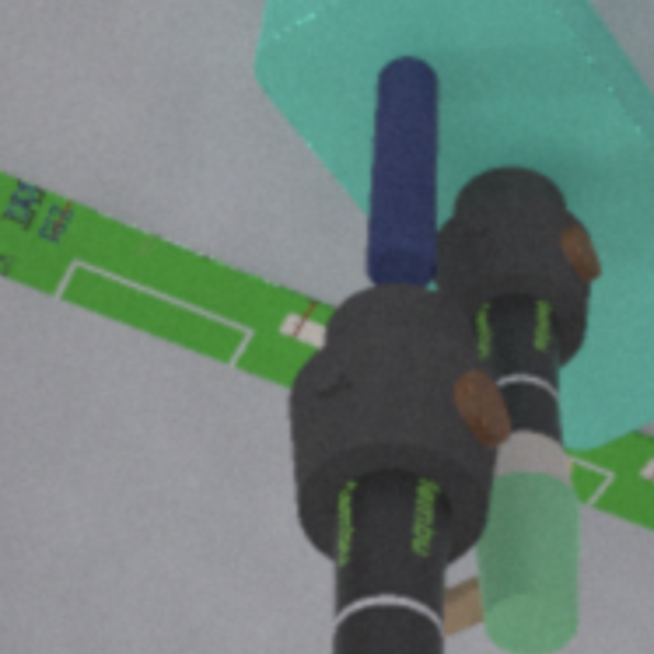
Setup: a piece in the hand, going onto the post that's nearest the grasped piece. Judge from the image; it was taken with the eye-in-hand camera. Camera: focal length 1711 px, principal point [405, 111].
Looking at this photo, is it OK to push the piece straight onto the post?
Yes. It's lined up and straight, so slide it straight on.
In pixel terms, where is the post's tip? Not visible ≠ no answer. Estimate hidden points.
[400, 272]
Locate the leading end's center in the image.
[398, 339]
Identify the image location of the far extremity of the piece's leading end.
[396, 395]
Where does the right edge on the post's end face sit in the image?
[430, 273]
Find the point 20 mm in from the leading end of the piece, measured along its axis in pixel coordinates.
[392, 503]
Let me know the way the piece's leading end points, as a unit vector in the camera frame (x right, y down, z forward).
[0.02, -0.55, 0.84]
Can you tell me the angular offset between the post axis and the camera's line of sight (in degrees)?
38°
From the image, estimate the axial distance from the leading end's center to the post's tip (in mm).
9.7 mm
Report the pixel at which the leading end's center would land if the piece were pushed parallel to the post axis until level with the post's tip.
[400, 272]
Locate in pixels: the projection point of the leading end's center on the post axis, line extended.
[398, 339]
